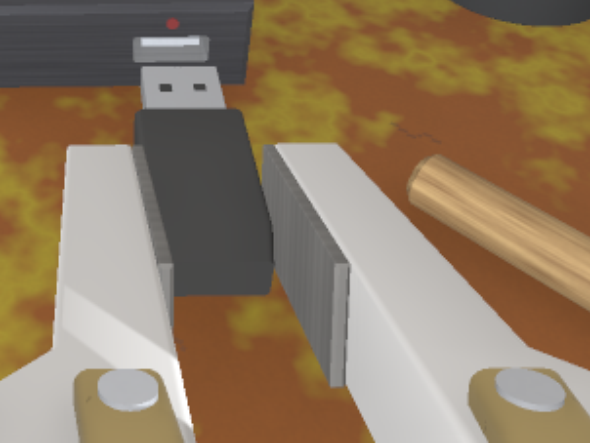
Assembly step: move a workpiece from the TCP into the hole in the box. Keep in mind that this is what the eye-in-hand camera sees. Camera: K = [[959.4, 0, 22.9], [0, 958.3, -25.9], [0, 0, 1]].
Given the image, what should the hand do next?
It's lined up and straight, so slide it straight in.

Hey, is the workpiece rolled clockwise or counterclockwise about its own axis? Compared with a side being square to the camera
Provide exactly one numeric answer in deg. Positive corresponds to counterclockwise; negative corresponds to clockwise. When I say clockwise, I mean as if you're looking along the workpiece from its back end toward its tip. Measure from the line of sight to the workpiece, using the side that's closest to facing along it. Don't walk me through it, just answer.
-11

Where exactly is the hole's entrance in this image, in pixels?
(170, 49)

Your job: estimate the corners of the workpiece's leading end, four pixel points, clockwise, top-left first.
(140, 65), (216, 65), (213, 87), (139, 87)

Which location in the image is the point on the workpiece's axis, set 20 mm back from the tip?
(193, 162)

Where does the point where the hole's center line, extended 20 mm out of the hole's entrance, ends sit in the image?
(185, 127)

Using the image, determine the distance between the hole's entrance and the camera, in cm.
16.4 cm

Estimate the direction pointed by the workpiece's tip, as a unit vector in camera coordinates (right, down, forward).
[0.02, -0.52, 0.85]

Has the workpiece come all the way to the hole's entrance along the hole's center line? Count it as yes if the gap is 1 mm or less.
no

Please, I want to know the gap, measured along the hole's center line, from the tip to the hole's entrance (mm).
7

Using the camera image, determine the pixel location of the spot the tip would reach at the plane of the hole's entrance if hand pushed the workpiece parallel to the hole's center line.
(172, 49)
